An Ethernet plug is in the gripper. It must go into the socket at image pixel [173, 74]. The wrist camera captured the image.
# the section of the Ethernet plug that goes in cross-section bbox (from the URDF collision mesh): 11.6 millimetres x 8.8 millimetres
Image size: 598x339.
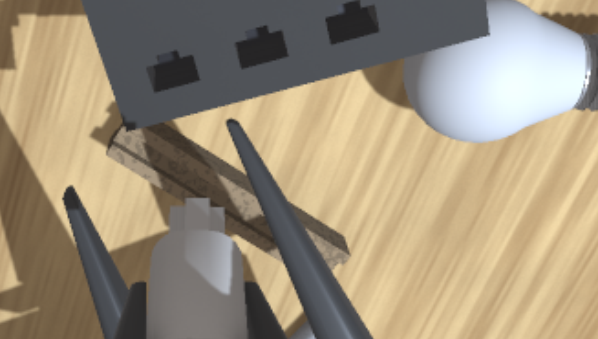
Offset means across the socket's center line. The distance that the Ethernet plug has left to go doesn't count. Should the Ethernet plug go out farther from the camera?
No
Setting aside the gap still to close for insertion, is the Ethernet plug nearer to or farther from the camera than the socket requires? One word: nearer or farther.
farther
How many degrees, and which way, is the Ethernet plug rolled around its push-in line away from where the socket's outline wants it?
17° clockwise.
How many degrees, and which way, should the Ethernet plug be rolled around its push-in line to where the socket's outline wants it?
17° counterclockwise.
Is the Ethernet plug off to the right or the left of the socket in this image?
The right
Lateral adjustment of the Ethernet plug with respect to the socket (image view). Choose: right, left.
Left
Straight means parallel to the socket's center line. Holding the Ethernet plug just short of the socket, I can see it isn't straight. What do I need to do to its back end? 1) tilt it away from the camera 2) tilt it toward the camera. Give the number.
2
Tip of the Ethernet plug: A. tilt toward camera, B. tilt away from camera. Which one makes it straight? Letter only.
B
